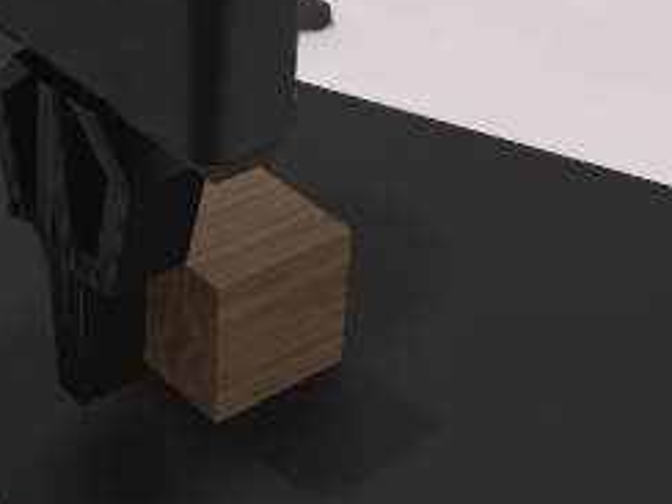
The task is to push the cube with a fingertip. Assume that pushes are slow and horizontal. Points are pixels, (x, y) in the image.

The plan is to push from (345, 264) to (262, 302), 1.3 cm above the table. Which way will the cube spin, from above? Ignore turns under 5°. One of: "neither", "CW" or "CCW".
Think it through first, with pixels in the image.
In the image, it goes mostly left.
The center of mass is at (231, 286). Projected to the push's height, it's at (230, 316).
The push's line passes through the center of mass.
Pushing left, through the center of mass, slides it with almost no turn.
Answer: neither
